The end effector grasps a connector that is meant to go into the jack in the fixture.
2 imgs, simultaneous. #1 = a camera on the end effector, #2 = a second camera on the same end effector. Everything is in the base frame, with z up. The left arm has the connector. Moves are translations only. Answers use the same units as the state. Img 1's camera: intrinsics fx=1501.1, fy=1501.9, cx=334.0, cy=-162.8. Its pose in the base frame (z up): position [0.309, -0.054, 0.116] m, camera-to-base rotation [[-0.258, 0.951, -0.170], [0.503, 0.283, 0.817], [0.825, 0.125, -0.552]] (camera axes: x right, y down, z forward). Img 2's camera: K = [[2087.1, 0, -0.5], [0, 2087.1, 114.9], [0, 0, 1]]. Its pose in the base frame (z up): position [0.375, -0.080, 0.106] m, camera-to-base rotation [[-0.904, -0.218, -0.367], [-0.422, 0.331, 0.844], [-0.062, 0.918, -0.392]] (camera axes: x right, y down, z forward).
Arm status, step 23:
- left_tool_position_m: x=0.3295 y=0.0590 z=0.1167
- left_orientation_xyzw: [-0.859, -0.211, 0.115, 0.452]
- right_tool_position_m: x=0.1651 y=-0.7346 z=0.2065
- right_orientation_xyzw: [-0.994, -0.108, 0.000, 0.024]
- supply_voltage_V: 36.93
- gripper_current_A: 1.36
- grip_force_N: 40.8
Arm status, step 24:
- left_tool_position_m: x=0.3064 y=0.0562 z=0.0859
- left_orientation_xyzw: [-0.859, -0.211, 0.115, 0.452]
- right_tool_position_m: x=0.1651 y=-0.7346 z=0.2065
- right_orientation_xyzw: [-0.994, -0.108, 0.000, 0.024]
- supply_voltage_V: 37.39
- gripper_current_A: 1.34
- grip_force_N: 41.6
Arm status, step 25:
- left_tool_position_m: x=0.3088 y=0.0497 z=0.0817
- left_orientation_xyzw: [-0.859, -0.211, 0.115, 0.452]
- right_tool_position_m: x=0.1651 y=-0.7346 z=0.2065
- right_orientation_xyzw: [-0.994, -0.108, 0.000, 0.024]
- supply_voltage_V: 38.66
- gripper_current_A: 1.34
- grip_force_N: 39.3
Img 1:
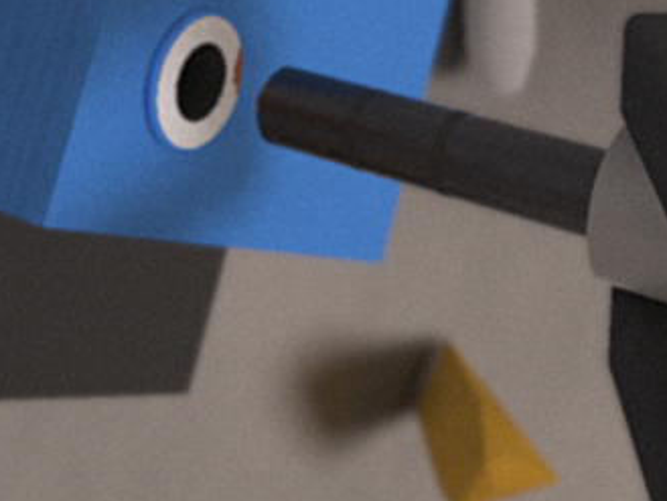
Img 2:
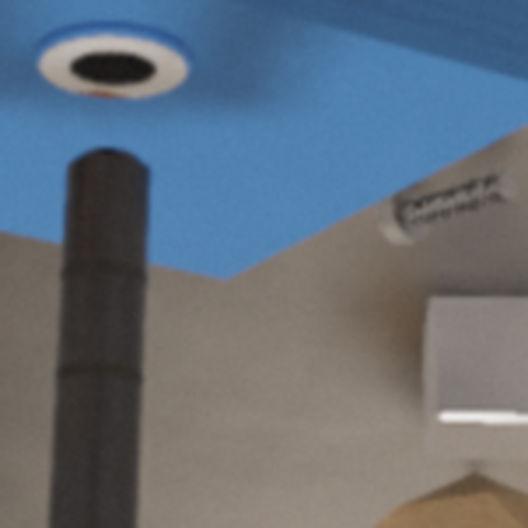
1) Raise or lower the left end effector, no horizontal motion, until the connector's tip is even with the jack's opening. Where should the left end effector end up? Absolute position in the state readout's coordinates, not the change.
x=0.3088 y=0.0497 z=0.0743
